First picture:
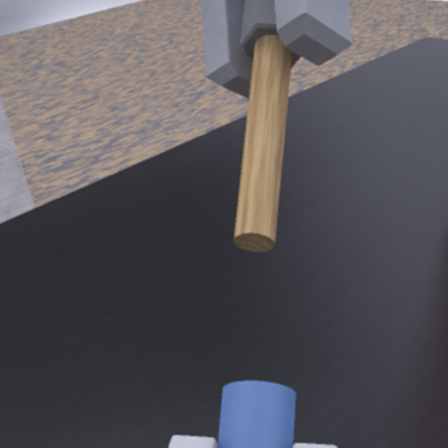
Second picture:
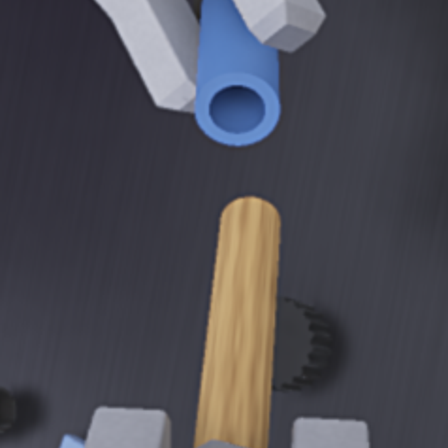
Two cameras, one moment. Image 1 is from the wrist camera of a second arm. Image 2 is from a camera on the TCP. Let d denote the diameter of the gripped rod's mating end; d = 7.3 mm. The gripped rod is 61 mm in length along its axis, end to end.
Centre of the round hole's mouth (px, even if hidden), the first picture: (259, 392)
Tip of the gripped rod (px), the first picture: (254, 242)
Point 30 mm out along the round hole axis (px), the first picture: (271, 231)
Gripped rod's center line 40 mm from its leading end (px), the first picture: (273, 50)
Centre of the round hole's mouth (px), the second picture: (237, 109)
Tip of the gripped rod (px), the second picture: (250, 221)
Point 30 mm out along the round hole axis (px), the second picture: (234, 247)
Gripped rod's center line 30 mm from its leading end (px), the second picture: (234, 400)
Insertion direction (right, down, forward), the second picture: [0.01, -0.71, 0.70]
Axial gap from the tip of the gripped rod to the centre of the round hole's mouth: 27.5 mm
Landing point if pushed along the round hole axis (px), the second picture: (251, 97)
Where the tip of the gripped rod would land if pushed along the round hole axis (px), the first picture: (242, 390)
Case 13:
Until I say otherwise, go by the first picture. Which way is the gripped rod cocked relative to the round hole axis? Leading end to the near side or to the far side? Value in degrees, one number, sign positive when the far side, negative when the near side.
3
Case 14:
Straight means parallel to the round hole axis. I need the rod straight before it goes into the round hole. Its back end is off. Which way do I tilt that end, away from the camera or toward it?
Away from the camera.
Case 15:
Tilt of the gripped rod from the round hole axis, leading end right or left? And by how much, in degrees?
Left, 1 degree
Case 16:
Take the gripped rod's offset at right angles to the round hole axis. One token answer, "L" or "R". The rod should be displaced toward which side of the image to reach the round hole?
R
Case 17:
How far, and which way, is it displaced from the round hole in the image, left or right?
2.8 mm left
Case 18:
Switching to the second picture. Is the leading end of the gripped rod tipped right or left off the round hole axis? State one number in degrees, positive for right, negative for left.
3
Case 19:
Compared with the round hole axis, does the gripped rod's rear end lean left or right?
Left
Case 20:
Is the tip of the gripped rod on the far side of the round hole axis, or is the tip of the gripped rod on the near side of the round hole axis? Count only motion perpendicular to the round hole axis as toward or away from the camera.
Near side
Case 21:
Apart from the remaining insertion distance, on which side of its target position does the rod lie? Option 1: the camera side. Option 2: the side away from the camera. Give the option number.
1
